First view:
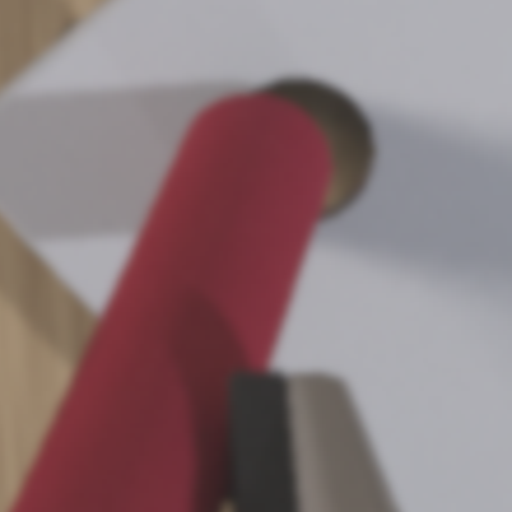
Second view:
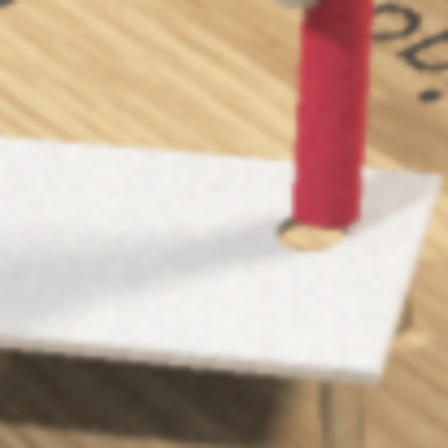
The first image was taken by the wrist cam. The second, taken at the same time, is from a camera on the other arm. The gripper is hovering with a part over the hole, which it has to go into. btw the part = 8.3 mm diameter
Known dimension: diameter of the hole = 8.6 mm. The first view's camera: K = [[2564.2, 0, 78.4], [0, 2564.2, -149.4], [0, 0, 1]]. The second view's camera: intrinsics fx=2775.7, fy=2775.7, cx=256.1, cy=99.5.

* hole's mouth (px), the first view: (297, 152)
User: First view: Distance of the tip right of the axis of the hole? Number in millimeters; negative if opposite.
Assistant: -2.2
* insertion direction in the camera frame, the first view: [0.04, -0.22, 0.98]
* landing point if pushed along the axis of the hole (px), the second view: (325, 224)
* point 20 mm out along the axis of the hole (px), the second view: (303, 88)
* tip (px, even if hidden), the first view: (257, 159)
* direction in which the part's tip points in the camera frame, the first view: [0.23, -0.32, 0.92]
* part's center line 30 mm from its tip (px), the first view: (140, 454)
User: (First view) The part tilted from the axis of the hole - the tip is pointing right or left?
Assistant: right
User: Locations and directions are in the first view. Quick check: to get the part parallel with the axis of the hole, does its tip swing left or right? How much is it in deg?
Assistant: left, 12 deg
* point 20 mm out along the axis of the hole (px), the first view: (316, 292)
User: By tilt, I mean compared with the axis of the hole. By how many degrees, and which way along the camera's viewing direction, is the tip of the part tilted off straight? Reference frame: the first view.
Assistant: 5° toward the camera
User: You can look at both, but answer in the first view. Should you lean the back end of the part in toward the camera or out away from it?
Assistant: toward
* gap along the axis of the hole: 1.0 mm
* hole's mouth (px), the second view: (311, 231)
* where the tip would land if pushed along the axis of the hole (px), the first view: (256, 153)
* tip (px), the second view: (325, 217)
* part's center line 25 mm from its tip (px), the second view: (337, 18)
